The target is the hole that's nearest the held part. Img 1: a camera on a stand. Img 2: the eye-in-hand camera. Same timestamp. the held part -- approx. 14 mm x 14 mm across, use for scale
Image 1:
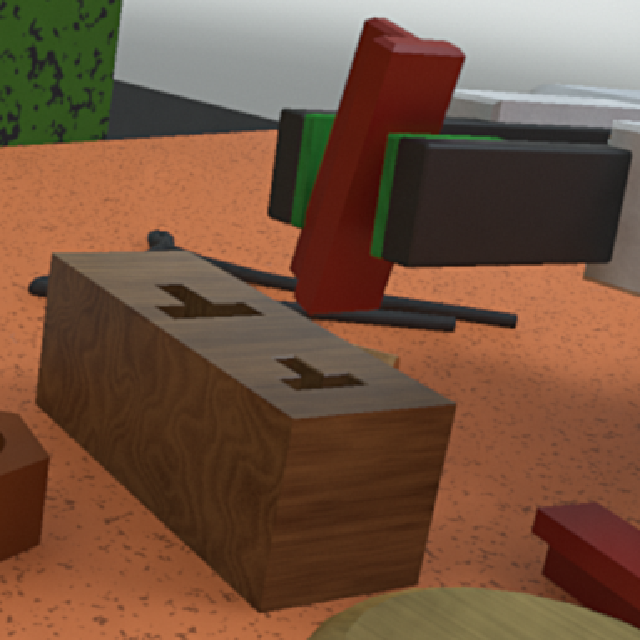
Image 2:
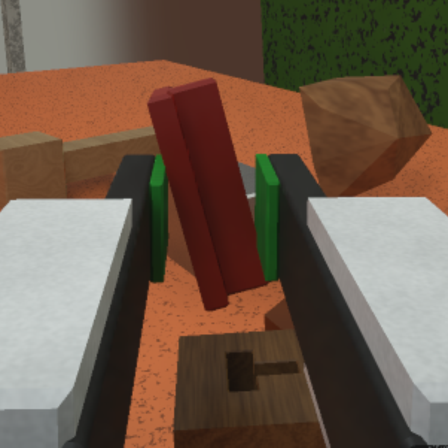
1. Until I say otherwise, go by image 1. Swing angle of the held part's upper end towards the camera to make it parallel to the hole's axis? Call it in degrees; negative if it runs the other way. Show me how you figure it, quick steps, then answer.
If it were straight, the held part would be seen about 75° from end-on
It's seen about 65° from end-on
Its upper end leans 75 - 65 = 10° nearer to the camera, so its tip points further from the camera
Answer: -10
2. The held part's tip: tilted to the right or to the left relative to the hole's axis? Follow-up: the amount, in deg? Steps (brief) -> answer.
Tip at [319, 294]
30 mm back along its center line: [373, 125]
If it were straight, that would be at [351, 113]
The difference has a component of 23.3 px to the right
At about 6.46 px/mm, that's 23.3 / 6.46 = 3.6 mm
Its upper end leans asin(3.6 / 30) = 7° that way, so its tip points to the left
Answer: 7° left
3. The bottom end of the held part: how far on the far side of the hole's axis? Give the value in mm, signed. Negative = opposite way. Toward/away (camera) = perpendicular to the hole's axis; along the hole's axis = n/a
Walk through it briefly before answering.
Image 1: tip at [319, 294], hole at [307, 371]
Image 2: tip at [237, 290], hole at [262, 368]
Let g be the gap along the axis, d the offset away from image 1's camera, and s the offset to the right in image 1
s ≈ -0.3 mm
In image 1 it looks 12.9 mm out along the axis: 0.95 g + 0.32 d = 12.9
In image 2 it looks -4.5 mm across the axis (right is positive): 0.82 d - 0.57 s = -4.5
Solving: g = 15.5 mm, d = -5.7 mm
Answer: -5.7
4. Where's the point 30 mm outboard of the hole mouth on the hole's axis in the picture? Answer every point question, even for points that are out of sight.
[337, 202]
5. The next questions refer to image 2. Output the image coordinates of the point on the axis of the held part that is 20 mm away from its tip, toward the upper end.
[213, 201]
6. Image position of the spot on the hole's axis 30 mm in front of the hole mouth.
[256, 229]
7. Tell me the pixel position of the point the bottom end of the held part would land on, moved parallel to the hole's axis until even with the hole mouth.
[241, 359]
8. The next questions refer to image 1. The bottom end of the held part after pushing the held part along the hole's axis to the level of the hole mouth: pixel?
[304, 381]
